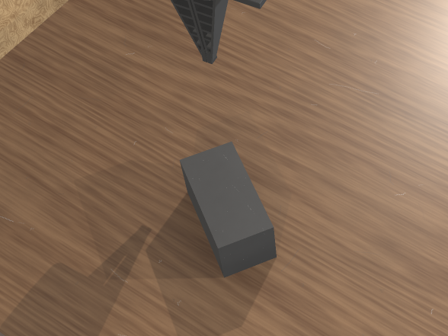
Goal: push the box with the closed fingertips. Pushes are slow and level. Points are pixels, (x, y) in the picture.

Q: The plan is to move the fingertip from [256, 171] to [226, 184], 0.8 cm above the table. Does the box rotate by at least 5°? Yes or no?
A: Yes
